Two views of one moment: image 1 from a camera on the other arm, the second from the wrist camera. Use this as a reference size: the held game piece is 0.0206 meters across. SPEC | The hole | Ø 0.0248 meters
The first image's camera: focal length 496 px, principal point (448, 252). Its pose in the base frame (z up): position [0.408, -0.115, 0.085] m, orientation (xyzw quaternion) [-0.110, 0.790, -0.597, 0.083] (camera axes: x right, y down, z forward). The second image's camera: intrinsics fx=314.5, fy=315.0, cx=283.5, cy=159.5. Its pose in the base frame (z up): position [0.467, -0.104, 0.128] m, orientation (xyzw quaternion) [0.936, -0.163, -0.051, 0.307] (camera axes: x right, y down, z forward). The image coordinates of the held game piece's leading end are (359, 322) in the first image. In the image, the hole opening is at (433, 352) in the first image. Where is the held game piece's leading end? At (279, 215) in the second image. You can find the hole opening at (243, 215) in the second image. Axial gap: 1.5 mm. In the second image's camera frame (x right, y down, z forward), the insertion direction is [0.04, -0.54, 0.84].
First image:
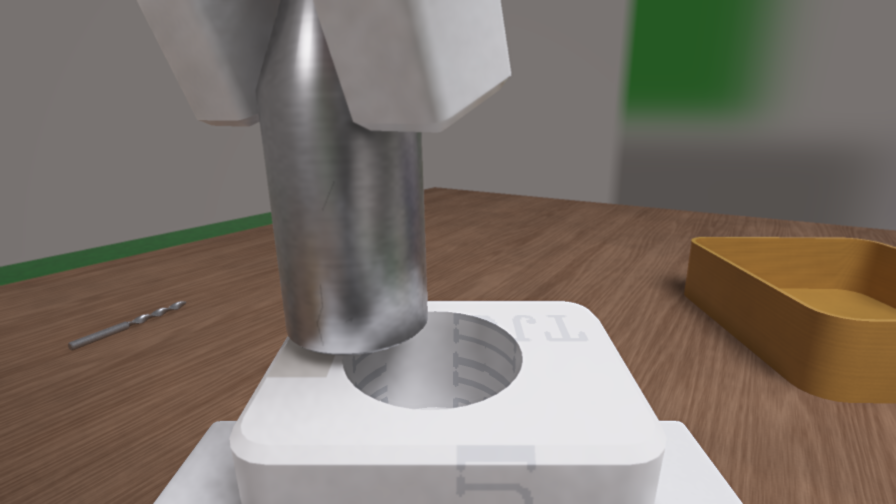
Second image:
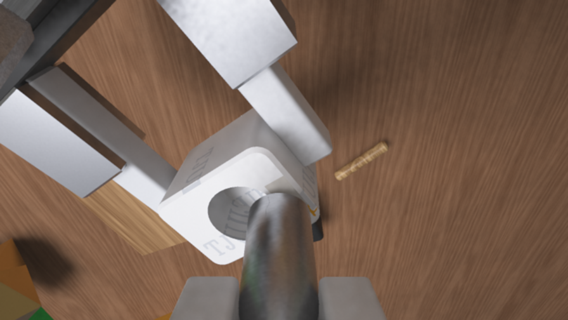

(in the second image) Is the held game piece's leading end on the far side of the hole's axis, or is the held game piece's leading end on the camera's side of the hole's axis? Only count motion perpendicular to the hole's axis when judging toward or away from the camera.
camera's side
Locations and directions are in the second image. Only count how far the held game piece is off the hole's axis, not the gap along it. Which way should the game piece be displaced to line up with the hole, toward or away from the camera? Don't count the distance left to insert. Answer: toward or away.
away
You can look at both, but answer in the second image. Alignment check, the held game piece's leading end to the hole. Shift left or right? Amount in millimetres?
left, 12.1 mm
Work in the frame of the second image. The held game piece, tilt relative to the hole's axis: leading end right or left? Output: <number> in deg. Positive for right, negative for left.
-3
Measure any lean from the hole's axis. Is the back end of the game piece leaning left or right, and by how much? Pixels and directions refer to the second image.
Right, 3°
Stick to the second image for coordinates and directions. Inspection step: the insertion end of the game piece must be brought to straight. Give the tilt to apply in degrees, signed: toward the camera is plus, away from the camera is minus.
-2°
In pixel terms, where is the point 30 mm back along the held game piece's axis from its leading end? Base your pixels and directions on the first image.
(342, 113)
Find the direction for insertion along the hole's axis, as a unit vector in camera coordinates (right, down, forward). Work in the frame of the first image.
[0.00, 0.94, 0.35]
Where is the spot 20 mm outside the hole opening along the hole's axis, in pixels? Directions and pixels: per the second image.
(233, 262)
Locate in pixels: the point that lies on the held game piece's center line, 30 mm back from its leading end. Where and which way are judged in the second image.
(278, 298)
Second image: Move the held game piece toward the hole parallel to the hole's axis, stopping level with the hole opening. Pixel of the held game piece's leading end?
(279, 212)
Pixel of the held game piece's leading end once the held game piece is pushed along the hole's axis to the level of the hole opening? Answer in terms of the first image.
(359, 331)
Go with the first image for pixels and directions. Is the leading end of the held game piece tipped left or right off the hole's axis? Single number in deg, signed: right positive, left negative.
1
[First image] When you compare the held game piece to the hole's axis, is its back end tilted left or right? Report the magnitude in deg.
left, 1°
